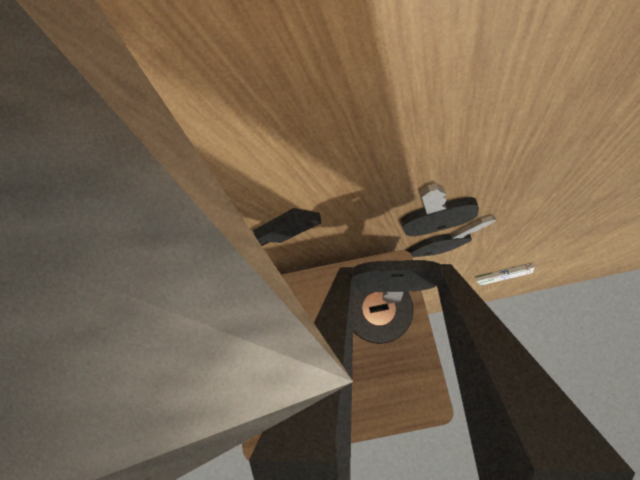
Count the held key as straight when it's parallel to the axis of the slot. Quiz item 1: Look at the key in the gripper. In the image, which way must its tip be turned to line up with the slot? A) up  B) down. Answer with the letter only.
A
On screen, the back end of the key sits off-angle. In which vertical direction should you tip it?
Down
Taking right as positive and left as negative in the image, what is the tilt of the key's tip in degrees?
3°
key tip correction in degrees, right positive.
-3
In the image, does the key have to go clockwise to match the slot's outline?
No.
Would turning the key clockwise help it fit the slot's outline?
No.
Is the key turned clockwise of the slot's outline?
Yes.
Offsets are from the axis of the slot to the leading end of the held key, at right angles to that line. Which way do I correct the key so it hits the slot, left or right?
left
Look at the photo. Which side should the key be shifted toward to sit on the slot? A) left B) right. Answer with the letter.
A
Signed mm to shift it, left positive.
4.6 mm
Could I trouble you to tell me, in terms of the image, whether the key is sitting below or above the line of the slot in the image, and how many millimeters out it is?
Above, 2.9 mm
